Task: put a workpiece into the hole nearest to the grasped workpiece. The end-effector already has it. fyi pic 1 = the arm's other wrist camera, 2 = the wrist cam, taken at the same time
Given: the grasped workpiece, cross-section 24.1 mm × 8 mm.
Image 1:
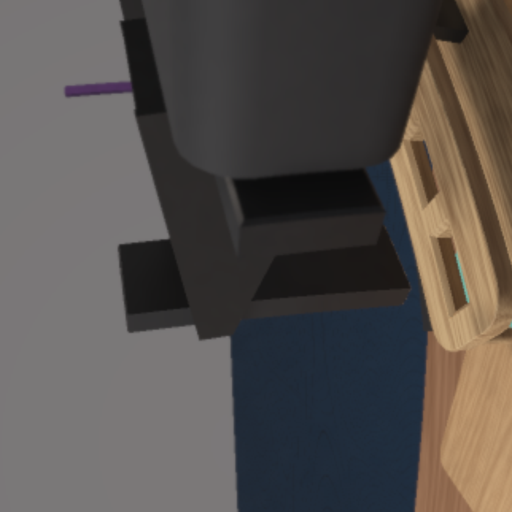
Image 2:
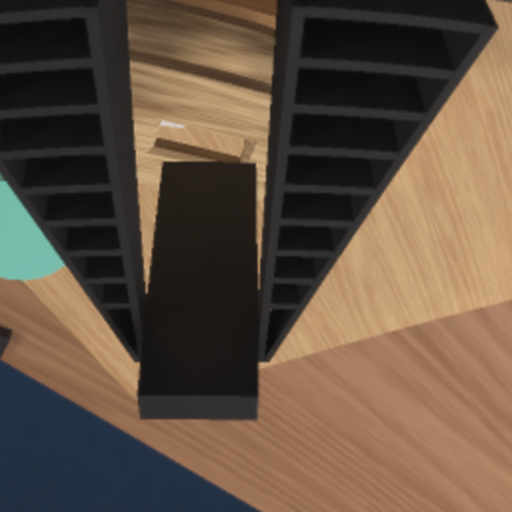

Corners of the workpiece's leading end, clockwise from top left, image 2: (164, 162), (254, 163), (253, 183), (165, 182)
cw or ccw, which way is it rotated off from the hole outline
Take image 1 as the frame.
ccw
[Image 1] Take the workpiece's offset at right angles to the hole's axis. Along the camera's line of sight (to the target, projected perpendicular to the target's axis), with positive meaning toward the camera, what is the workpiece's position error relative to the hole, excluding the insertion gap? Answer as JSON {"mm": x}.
{"mm": 6.9}
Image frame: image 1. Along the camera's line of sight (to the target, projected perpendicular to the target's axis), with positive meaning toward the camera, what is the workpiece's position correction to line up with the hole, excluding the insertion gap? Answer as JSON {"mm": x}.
{"mm": -6.9}
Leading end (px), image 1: (394, 263)
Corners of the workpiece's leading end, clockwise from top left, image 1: (385, 226), (411, 287), (403, 302), (379, 242)
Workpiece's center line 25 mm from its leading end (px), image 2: (206, 234)
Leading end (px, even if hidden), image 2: (209, 172)
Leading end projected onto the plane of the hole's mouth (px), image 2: (212, 128)
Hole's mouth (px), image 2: (201, 146)
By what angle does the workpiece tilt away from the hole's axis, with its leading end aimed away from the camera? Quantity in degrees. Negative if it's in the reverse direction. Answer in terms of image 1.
-1
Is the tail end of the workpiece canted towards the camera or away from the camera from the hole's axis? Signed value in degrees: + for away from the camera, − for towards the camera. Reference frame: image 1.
+1
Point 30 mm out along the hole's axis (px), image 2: (195, 208)
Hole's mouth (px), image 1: (448, 267)
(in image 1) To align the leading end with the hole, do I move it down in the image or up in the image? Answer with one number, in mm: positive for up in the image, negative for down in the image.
-1.4
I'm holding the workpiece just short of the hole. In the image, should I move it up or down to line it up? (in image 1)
down
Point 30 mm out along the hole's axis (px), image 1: (361, 269)
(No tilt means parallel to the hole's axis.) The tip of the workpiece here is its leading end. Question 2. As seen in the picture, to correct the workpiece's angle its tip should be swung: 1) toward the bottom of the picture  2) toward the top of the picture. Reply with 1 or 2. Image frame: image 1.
1
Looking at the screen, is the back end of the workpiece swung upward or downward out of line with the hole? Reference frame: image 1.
downward
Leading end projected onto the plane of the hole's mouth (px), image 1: (460, 263)
